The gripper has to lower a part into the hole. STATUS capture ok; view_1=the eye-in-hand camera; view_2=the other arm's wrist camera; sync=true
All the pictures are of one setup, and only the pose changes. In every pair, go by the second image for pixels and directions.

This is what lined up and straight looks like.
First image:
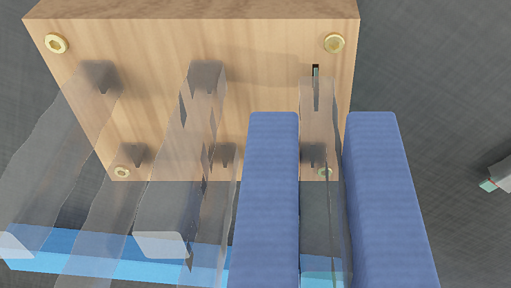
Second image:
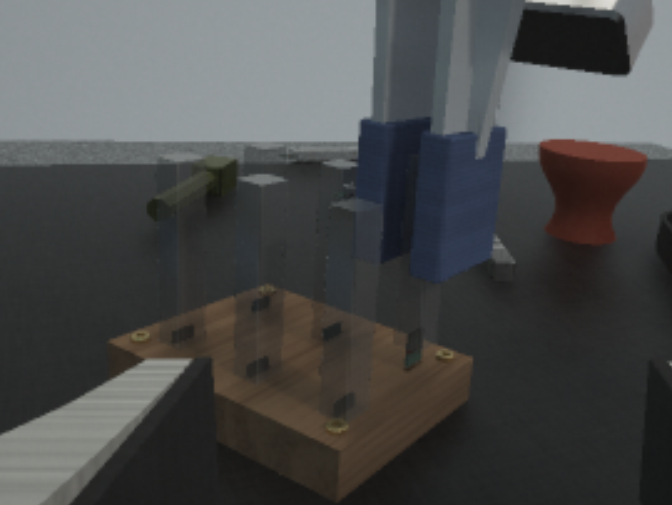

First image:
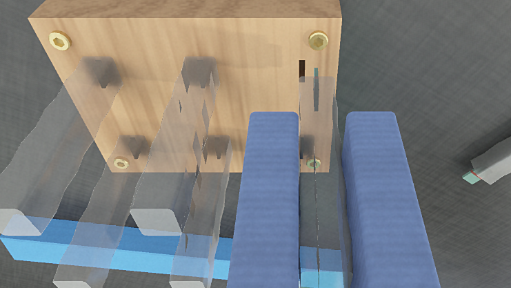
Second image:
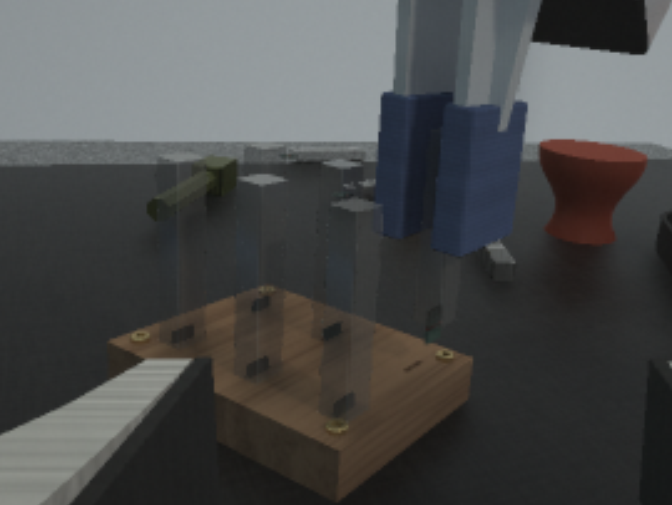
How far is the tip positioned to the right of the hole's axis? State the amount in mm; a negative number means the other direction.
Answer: 4.3
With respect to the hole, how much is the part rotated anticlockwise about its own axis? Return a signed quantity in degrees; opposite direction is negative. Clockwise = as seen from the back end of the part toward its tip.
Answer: 0
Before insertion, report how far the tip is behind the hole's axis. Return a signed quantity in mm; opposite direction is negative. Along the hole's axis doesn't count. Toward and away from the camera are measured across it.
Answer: 0.9
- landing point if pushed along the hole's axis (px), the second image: (429, 366)
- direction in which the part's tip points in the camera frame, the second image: [-0.10, 0.95, 0.29]

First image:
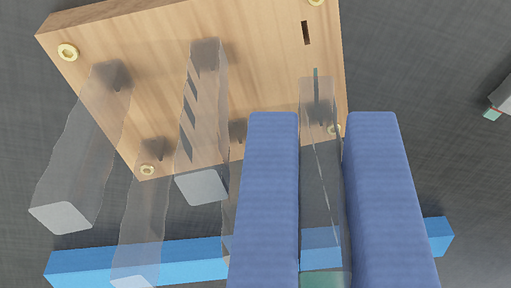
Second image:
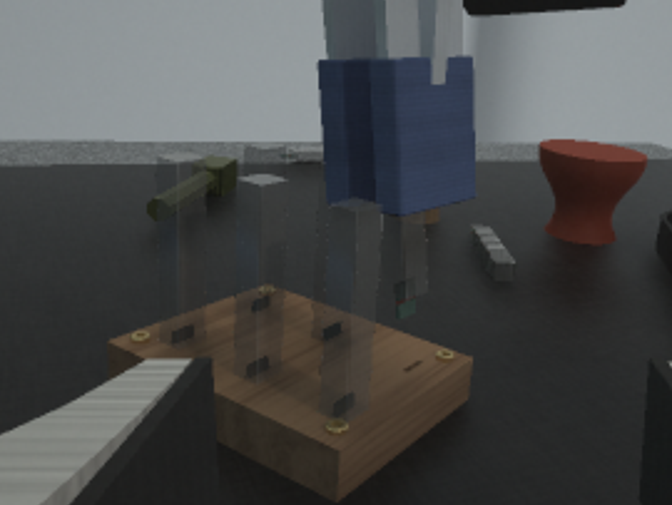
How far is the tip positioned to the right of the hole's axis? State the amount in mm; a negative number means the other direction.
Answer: -2.7
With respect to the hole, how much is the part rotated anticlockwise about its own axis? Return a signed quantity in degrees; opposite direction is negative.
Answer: -6
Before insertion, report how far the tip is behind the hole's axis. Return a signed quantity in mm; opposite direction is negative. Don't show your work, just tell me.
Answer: -3.3
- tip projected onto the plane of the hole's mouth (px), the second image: (401, 371)
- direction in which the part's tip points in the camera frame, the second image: [0.02, 0.97, 0.23]

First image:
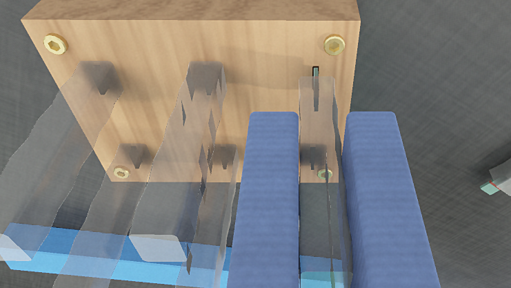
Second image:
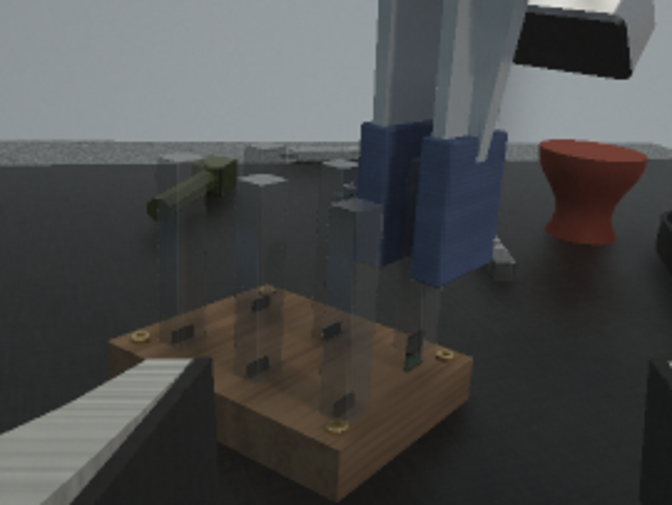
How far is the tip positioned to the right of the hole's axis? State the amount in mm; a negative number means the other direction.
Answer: 0.0
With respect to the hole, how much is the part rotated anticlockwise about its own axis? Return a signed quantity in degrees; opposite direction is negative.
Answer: 0
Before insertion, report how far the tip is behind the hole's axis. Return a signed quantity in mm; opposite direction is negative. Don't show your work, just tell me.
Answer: 0.0
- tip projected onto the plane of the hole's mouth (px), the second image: (412, 366)
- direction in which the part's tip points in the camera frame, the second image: [-0.11, 0.95, 0.29]

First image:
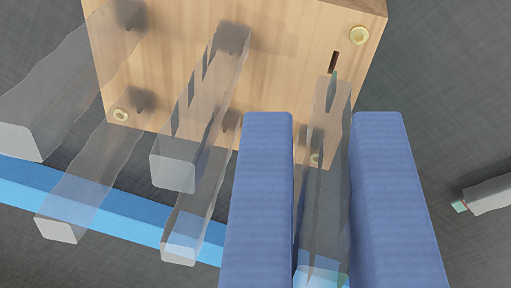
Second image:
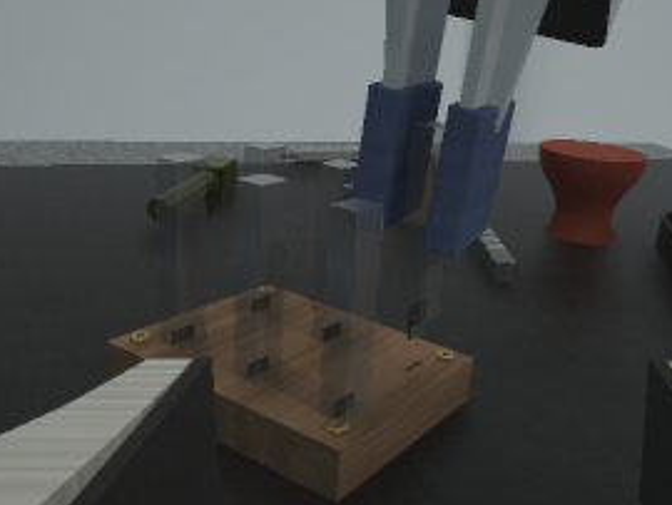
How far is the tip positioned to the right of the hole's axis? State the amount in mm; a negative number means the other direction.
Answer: 0.0
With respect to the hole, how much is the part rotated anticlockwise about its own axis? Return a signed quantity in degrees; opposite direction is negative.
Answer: 0
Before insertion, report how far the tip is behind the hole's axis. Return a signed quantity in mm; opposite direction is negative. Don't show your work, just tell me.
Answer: 0.0
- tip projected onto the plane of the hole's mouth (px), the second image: (412, 366)
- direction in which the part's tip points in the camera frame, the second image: [-0.10, 0.95, 0.29]

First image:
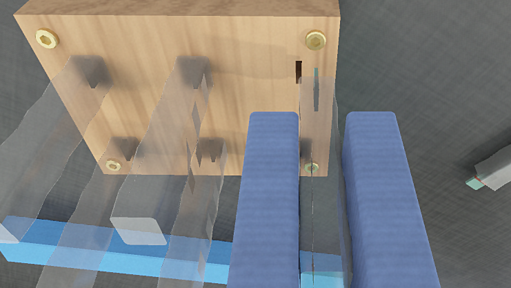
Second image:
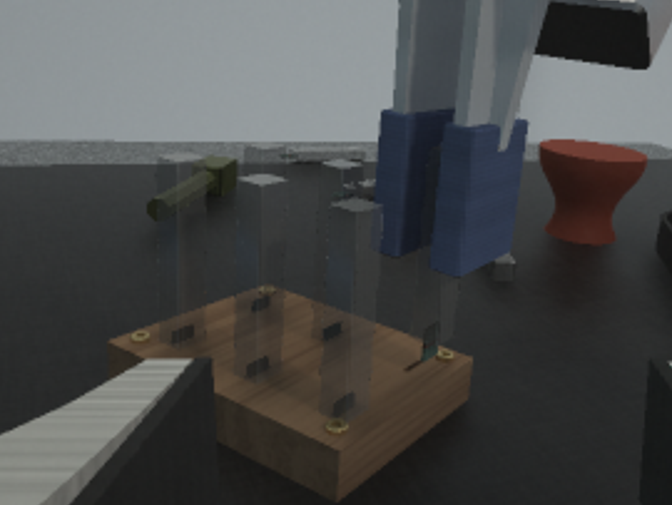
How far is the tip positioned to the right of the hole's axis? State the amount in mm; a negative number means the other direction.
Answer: 4.0
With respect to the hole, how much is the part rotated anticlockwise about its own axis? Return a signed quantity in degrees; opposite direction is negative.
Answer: 0
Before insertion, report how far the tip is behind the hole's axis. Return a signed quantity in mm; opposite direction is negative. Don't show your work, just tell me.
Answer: -1.5
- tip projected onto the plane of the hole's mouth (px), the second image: (428, 370)
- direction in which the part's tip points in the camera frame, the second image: [-0.11, 0.95, 0.29]
